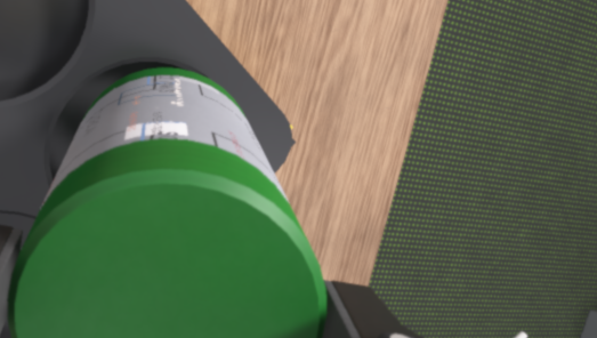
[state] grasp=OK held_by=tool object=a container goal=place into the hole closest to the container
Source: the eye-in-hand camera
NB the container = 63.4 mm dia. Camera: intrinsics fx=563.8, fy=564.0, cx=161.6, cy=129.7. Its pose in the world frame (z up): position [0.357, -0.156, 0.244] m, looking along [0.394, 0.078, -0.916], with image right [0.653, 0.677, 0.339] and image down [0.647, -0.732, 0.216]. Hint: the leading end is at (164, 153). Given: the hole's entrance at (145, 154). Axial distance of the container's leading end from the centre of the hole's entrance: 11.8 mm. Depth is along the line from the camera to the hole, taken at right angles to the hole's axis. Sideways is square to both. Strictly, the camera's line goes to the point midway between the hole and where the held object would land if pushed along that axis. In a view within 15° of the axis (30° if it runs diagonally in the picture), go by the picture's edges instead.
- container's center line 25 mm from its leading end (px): (165, 179)
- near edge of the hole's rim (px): (97, 77)
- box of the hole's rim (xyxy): [50, 63, 233, 238]
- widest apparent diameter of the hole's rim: 188 px
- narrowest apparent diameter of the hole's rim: 170 px
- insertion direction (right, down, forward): [-0.23, -0.32, 0.92]
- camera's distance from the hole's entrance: 21.6 cm
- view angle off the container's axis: 20°
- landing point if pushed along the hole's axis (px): (157, 141)
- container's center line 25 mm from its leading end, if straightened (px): (183, 181)
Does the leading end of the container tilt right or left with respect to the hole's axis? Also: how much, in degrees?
right, 11°
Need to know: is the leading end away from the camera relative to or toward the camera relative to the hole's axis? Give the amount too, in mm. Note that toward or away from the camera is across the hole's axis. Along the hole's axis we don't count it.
toward, 2 mm
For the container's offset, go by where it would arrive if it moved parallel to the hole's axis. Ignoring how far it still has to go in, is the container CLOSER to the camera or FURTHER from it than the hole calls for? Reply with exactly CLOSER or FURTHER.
CLOSER
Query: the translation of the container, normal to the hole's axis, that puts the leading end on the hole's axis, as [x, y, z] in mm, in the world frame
[0.4, -6.8, -1.0]
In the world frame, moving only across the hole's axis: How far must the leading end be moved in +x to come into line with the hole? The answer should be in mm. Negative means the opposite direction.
0
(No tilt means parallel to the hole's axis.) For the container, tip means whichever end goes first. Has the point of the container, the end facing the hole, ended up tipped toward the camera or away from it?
Away from it
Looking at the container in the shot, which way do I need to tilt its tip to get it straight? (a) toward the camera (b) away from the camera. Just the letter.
a
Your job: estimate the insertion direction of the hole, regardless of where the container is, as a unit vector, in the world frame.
[0.00, 0.15, -0.99]
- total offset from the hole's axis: 7 mm
